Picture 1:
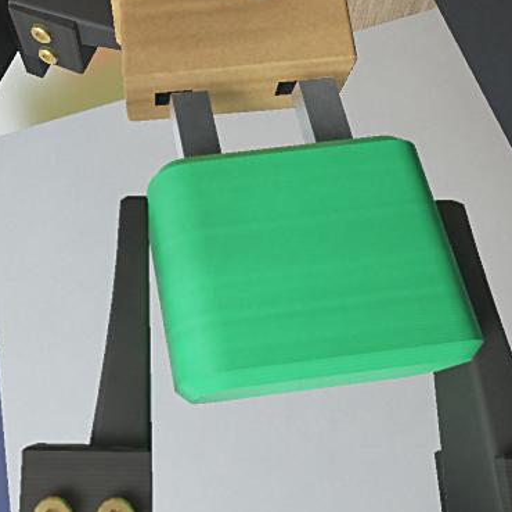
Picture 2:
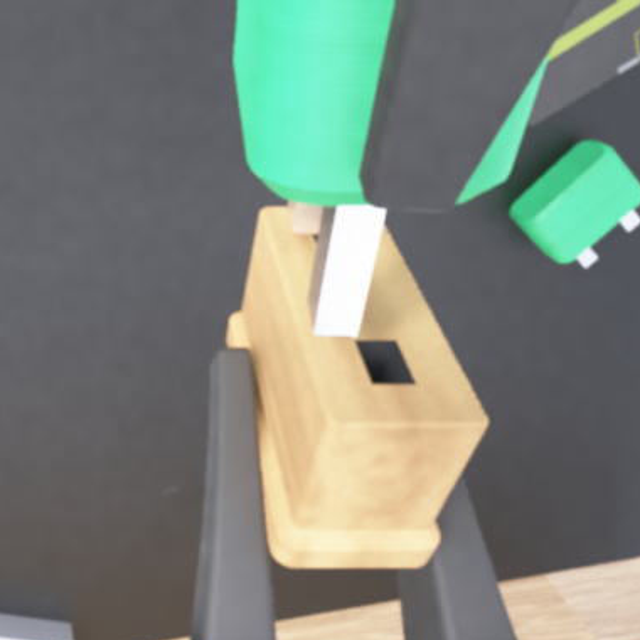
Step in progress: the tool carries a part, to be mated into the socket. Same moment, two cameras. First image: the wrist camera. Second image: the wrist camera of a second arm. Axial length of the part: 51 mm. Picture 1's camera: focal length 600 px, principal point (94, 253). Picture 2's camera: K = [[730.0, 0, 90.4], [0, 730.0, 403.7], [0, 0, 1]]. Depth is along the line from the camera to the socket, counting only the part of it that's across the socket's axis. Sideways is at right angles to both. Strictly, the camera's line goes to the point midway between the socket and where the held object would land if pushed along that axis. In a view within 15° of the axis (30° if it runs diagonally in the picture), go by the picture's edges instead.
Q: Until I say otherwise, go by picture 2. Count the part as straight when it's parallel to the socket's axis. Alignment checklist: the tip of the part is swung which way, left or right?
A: right
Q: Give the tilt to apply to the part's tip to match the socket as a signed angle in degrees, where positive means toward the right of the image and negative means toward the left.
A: -4.3°
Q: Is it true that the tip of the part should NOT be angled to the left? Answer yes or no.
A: no
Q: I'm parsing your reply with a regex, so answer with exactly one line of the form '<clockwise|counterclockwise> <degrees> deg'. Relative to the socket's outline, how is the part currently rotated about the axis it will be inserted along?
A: clockwise 6.5 deg
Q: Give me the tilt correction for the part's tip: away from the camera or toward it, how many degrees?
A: Away from the camera, 4.5°
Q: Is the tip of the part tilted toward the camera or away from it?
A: toward
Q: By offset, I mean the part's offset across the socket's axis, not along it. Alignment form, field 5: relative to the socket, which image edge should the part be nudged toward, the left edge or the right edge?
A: Right edge
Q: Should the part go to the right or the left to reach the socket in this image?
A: The right
